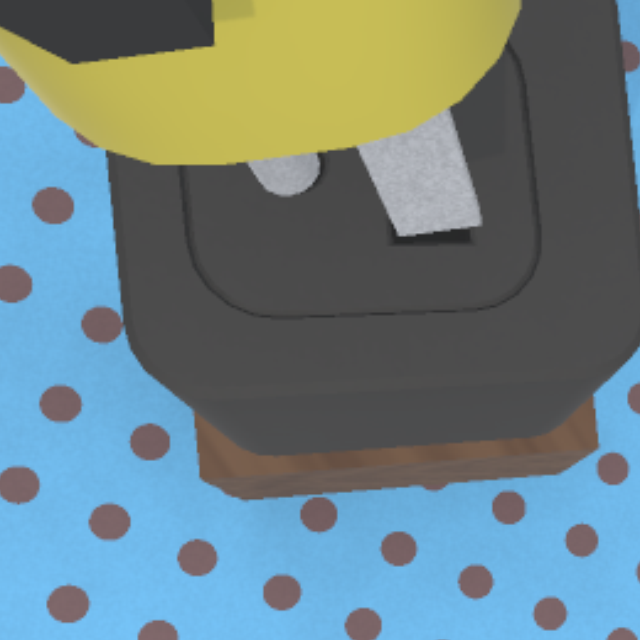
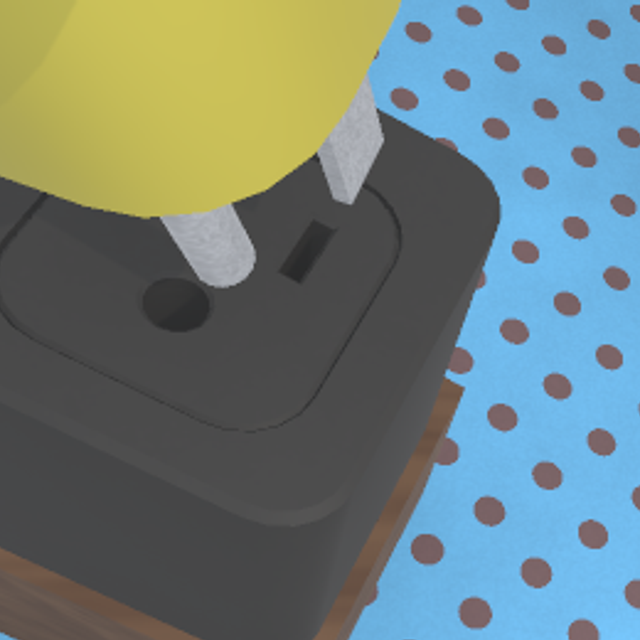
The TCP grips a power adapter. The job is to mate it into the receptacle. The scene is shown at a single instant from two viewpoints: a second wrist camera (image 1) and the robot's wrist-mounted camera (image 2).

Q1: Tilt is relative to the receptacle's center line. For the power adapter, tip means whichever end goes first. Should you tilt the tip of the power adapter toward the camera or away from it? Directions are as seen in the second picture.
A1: toward

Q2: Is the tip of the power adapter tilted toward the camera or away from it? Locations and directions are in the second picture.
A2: away

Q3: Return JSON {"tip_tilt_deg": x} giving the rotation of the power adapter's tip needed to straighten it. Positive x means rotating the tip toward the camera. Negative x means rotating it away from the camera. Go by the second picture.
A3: {"tip_tilt_deg": 5.6}

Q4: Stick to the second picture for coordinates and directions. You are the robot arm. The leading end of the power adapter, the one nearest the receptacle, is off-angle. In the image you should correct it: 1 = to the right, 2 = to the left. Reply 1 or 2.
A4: 2

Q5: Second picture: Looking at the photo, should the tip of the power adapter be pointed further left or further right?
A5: It should be pointed further left.

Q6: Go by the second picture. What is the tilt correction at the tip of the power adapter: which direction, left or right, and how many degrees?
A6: Left, 17.6°

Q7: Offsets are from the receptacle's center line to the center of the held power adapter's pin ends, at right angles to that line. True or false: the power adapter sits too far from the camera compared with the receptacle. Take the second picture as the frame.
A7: False

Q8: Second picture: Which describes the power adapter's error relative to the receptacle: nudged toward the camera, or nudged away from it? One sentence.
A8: It's nudged toward the camera.

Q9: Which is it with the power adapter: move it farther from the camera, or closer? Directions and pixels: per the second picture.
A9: Move it farther from the camera, 1.8 mm.

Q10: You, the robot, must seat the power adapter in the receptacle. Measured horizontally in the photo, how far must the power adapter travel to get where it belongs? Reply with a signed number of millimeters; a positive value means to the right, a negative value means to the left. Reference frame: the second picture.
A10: -3.7 mm
